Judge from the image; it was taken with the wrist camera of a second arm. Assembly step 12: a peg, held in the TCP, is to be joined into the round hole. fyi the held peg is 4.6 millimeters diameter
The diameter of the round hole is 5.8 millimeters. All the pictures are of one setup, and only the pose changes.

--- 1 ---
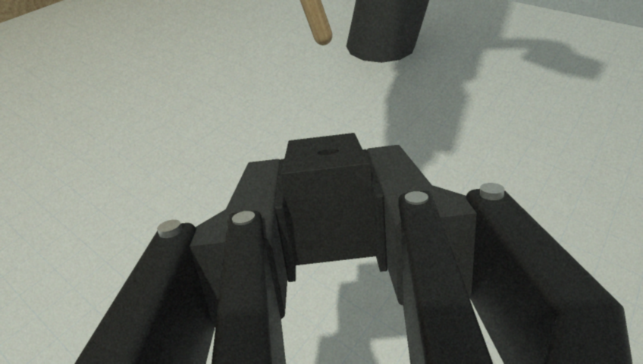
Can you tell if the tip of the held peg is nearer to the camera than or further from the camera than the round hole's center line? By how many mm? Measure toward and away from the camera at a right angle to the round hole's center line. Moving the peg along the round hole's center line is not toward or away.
Nearer, 0.2 mm

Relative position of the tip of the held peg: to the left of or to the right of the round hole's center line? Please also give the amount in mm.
Right, 2.5 mm

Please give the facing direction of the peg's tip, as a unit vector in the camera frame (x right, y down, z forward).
[0.35, 0.82, 0.45]

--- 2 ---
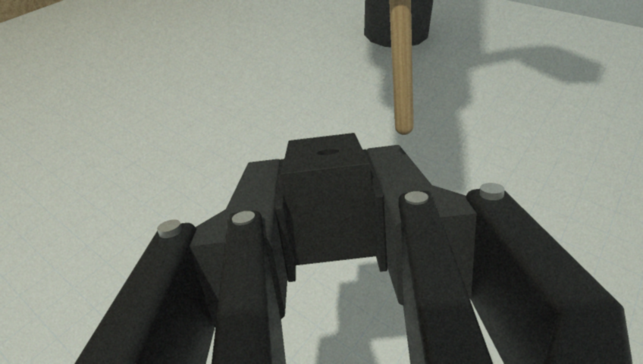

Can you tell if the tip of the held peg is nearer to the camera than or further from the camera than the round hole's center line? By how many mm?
Nearer, 2.8 mm

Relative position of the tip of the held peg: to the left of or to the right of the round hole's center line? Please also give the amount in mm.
Right, 19.6 mm

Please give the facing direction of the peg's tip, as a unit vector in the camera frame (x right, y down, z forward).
[0.11, 0.91, 0.39]

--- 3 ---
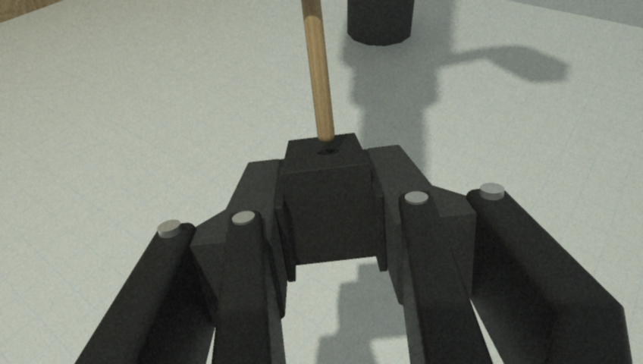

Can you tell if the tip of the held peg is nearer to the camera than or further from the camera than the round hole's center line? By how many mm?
Further, 0.3 mm

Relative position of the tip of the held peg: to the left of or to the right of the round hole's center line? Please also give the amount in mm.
0.0 mm

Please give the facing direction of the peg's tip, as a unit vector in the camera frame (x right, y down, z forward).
[0.11, 0.94, 0.32]

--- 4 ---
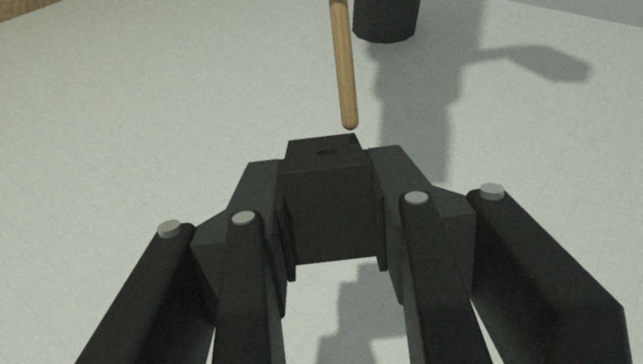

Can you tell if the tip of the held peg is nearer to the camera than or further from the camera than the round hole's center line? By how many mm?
Further, 2.8 mm

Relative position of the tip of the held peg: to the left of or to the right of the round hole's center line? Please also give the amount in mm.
Right, 6.6 mm

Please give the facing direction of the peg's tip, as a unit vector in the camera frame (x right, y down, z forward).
[0.12, 0.95, 0.29]

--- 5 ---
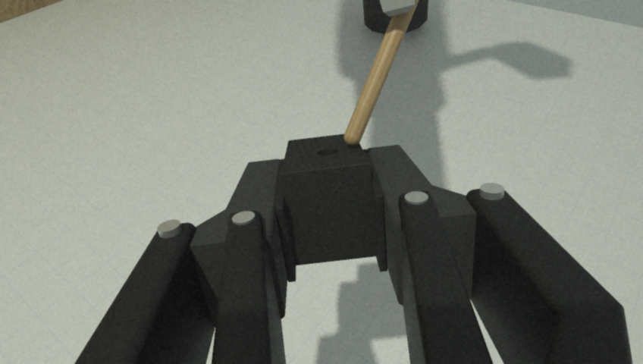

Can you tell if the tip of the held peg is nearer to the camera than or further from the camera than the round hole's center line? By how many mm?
0.0 mm

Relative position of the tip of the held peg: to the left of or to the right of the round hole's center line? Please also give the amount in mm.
Right, 5.7 mm

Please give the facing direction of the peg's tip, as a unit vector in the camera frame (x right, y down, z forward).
[-0.37, 0.92, 0.12]

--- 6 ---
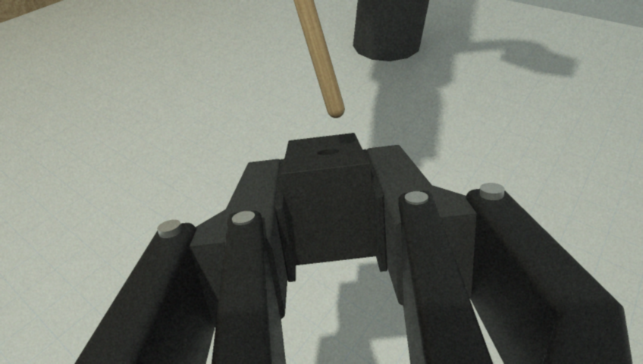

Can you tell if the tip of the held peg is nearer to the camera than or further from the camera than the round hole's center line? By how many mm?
Nearer, 1.0 mm

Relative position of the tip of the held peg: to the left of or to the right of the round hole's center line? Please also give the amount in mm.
Right, 3.6 mm

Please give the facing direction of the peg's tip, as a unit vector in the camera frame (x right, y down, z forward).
[0.30, 0.92, 0.25]

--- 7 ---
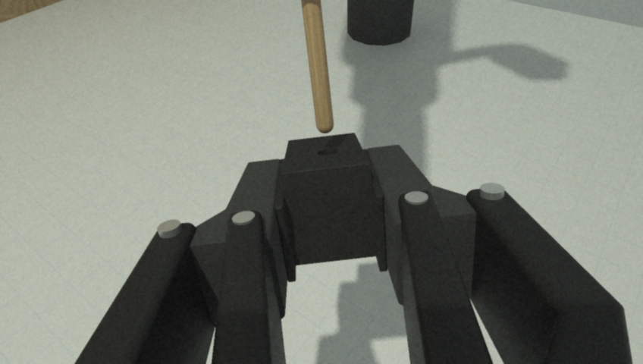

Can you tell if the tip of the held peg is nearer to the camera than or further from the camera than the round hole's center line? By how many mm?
0.0 mm

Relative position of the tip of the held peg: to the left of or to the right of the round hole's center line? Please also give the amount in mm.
0.0 mm

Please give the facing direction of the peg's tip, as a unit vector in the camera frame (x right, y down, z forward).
[0.11, 0.94, 0.32]

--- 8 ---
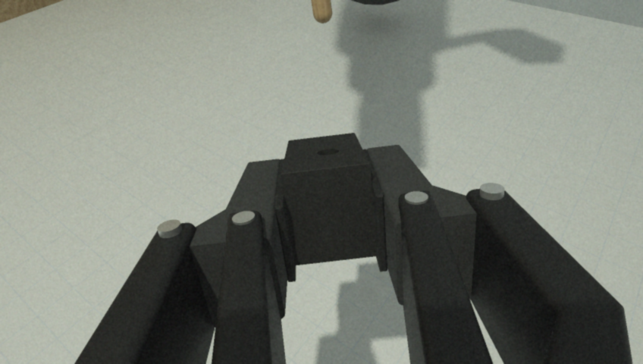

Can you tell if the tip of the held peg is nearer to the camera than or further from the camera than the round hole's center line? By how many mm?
Further, 0.4 mm

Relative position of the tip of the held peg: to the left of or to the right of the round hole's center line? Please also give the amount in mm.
Right, 2.5 mm

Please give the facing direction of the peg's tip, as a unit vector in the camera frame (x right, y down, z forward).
[0.15, 0.92, 0.37]
